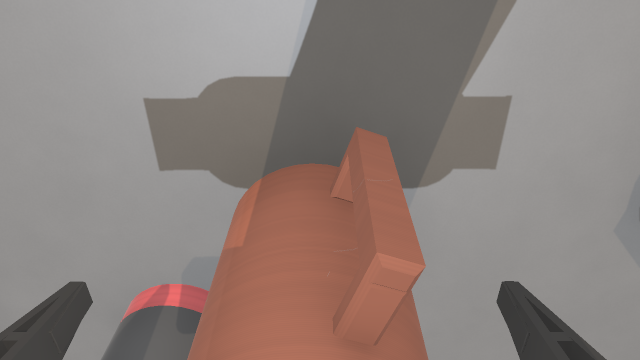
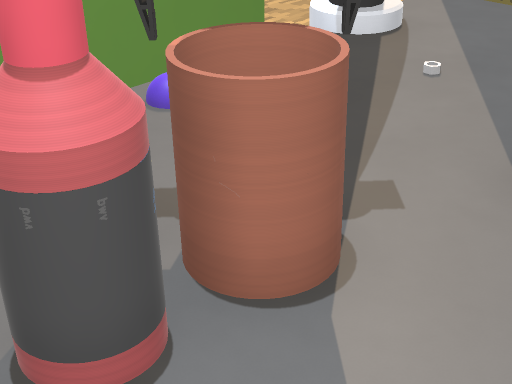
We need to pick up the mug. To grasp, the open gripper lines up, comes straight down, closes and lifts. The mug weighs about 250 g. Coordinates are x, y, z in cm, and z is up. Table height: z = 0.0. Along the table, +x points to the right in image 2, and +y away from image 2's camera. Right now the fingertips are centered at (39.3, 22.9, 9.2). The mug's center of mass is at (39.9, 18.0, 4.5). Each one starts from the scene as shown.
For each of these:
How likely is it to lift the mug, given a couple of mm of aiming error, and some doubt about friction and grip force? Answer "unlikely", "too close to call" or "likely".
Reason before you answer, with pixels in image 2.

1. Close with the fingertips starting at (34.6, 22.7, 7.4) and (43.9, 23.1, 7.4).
Open fingertips: (159, 72) and (341, 67)
Their height above the table: 7.4 cm
Way in: clear.
The fingers overlap it by 1.7 cm from their tips.
Width at the pads: 1.1 cm
Once gripped, the pads press on it head-on.
Weight: about 250 g
Center of mass: (263, 163), 5.3 cm horizontally from the middle of where it's gripped
The pads can hold that.
Answer: likely

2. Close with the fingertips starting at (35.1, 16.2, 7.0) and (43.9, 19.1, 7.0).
Open fingertips: (153, 132) and (349, 103)
Their height above the table: 7.0 cm
Way in: clear.
The fingers overlap it by 3.4 cm from their tips.
Width at the pads: 7.7 cm
Once gripped, the pads press on it head-on.
Weight: about 250 g
Center of mass: (263, 163), 0.2 cm horizontally from the middle of where it's gripped
The pads can hold that.
Answer: likely

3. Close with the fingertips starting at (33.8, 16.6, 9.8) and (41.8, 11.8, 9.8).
Open fingertips: (118, 70) and (316, 110)
Their height above the table: 9.8 cm
Way in: clear.
The fingers overlap it by 0.6 cm from their tips.
They meet a corner or a slope.
That's too steep for friction to hold.
Answer: unlikely

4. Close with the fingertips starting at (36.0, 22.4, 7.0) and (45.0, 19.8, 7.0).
Open fingertips: (187, 83) and (369, 98)
Their height above the table: 7.0 cm
Way in: clear.
The fingers overlap it by 3.4 cm from their tips.
Width at the pads: 3.1 cm
Once gripped, the pads press on it head-on.
Weight: about 250 g
Center of mass: (263, 163), 3.1 cm horizontally from the middle of where it's gripped
The pads can hold that.
Answer: likely

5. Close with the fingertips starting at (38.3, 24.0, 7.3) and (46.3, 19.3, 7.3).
Open fingertips: (232, 66) and (400, 96)
Their height above the table: 7.3 cm
Way in: clear.
The fingers overlap it by 1.9 cm from their tips.
Width at the pads: 1.1 cm
Once gripped, the pads press on it head-on.
Weight: about 250 g
Center of mass: (263, 163), 4.5 cm horizontally from the middle of where it's gripped
The pads can hold that.
Answer: likely
